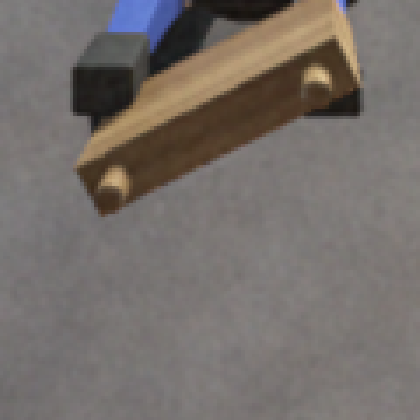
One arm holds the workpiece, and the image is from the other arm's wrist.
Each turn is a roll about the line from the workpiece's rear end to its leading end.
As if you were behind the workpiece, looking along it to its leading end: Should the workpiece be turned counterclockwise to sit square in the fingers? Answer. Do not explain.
yes
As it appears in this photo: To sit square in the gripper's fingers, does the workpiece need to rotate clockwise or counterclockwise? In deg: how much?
28.0 deg clockwise
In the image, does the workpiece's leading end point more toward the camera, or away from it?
toward
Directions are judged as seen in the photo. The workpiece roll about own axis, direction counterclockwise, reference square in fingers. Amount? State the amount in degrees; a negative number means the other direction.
28.0
